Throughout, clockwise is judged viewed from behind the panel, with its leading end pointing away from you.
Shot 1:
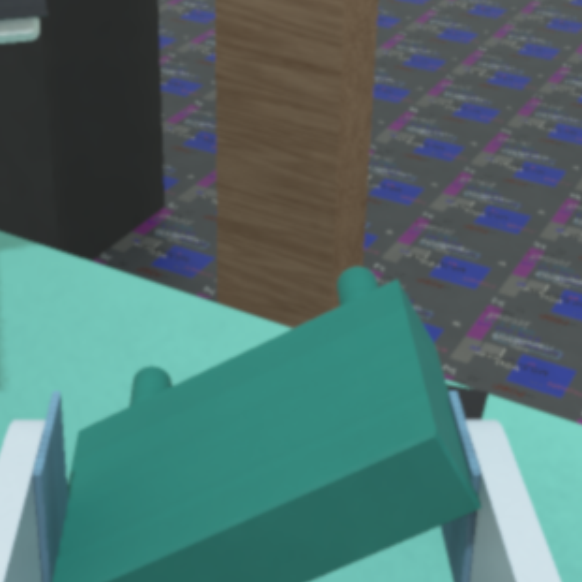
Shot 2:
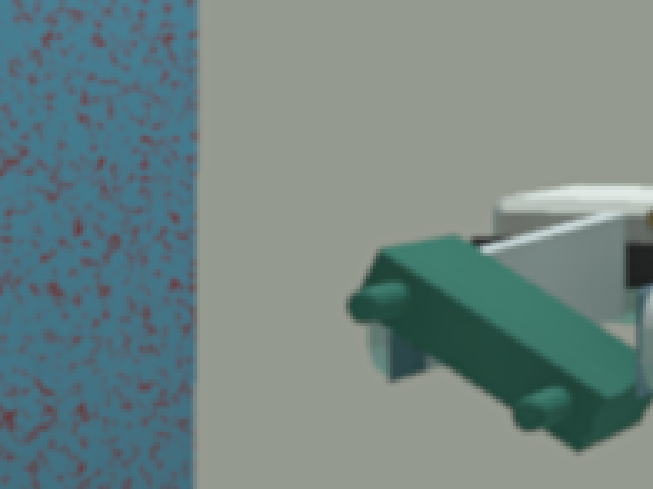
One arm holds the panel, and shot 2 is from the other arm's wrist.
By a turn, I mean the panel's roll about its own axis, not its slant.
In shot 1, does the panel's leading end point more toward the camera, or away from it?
Away
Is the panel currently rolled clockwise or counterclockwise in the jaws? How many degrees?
Counterclockwise, 29°
